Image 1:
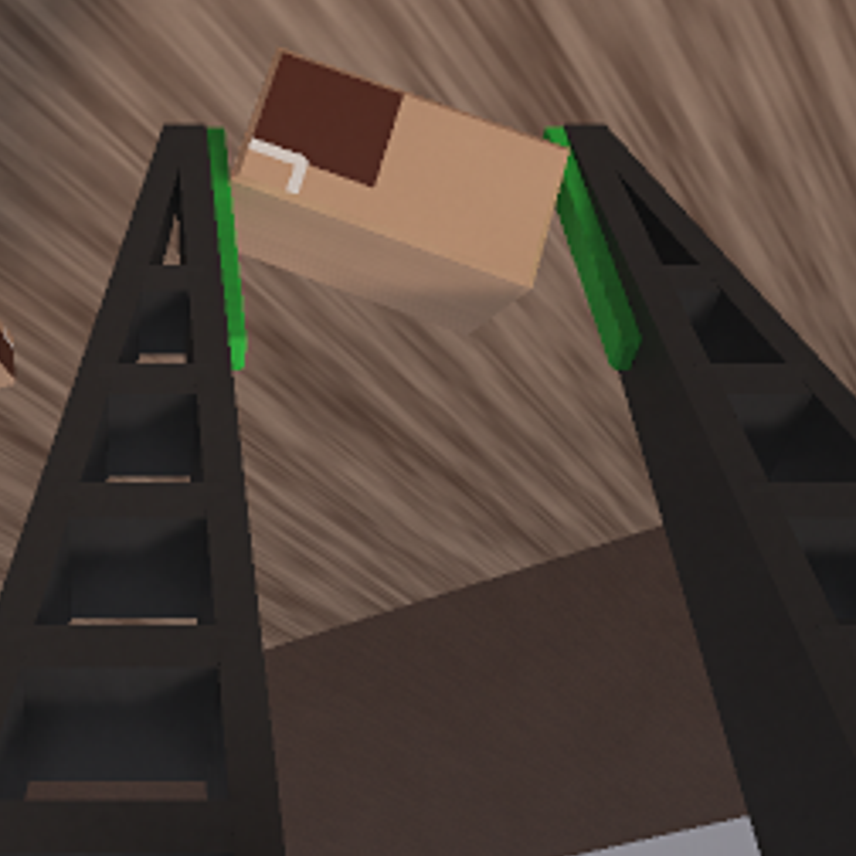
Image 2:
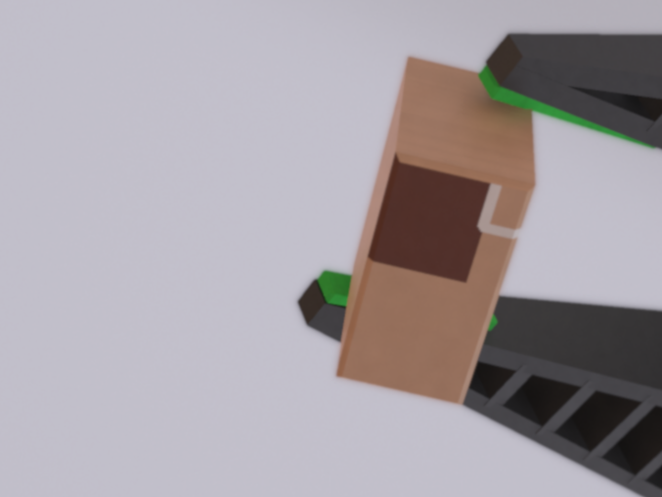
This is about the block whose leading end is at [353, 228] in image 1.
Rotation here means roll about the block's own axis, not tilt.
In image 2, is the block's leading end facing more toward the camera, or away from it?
Toward
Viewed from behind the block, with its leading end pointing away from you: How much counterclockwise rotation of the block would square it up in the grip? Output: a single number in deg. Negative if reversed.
20
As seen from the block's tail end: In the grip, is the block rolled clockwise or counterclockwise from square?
Clockwise
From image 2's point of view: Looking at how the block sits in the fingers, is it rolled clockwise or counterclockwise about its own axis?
Counterclockwise
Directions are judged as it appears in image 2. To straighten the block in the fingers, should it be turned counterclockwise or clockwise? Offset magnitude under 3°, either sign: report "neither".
Clockwise
